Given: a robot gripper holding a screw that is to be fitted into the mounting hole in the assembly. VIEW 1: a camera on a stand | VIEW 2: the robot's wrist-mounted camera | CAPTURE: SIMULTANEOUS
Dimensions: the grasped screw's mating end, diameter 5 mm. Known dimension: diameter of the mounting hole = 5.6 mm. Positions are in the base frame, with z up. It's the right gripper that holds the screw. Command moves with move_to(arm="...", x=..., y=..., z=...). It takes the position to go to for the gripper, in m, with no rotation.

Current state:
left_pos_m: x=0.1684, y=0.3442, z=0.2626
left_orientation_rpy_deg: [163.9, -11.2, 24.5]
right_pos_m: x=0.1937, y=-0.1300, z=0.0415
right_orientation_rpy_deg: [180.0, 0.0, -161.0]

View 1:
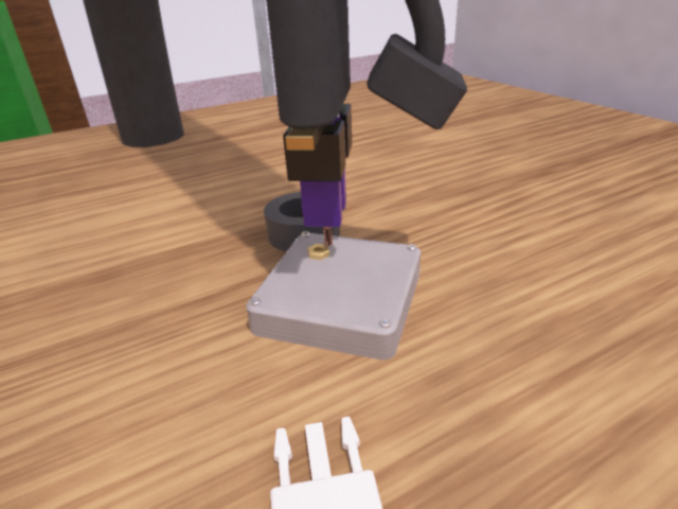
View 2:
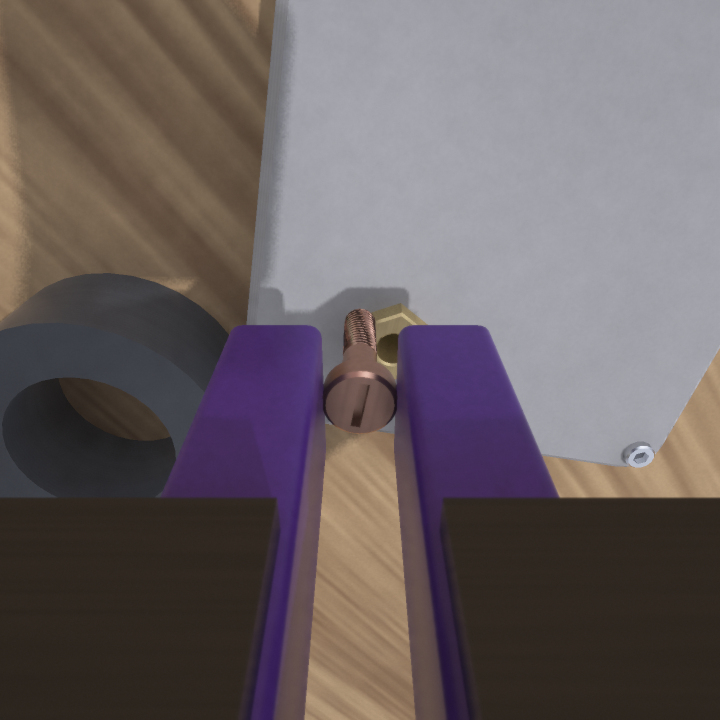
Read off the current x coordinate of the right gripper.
0.1937 m
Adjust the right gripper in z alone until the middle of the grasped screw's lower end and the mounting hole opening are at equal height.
move_to(arm="right", x=0.1937, y=-0.1300, z=0.0413)
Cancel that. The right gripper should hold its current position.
move_to(arm="right", x=0.1937, y=-0.1300, z=0.0415)
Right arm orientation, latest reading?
[180.0, 0.0, -161.0]
